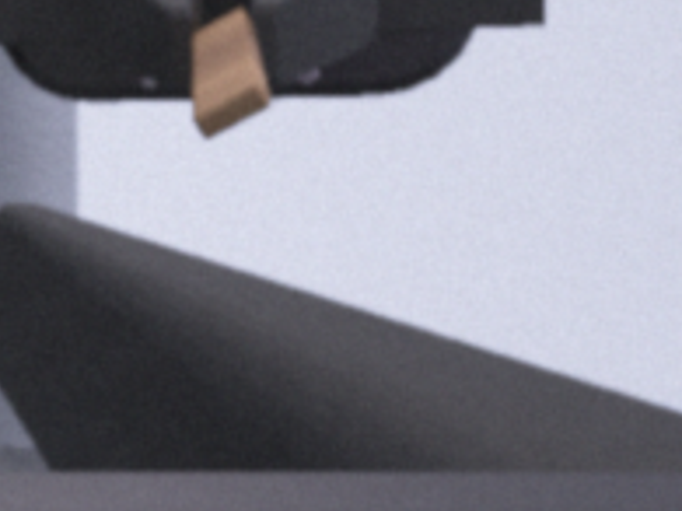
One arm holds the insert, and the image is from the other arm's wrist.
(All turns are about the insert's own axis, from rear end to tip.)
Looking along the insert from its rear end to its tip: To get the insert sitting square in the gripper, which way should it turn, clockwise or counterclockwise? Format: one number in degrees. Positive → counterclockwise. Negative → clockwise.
29
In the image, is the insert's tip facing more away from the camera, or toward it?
Toward
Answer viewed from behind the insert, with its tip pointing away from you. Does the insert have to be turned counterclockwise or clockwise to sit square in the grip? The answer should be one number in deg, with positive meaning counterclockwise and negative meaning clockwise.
29
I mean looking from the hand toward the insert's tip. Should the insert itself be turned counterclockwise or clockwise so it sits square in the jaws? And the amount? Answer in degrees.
29 degrees counterclockwise
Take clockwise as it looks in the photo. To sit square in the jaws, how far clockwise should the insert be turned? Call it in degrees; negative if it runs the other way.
29
